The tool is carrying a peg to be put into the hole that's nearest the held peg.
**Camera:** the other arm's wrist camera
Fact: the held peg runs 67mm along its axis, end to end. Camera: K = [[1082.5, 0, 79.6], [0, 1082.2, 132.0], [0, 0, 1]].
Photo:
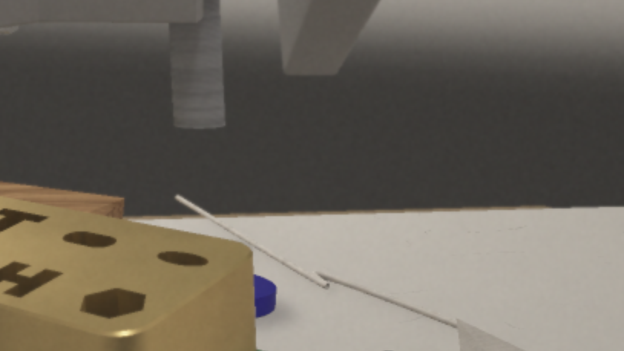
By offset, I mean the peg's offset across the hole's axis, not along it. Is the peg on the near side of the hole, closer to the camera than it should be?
No

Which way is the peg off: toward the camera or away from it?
Away from the camera, 5 mm.

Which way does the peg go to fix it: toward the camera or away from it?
Toward the camera, 5 mm.

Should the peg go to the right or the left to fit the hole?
It should go to the left.

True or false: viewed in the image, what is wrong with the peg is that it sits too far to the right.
True
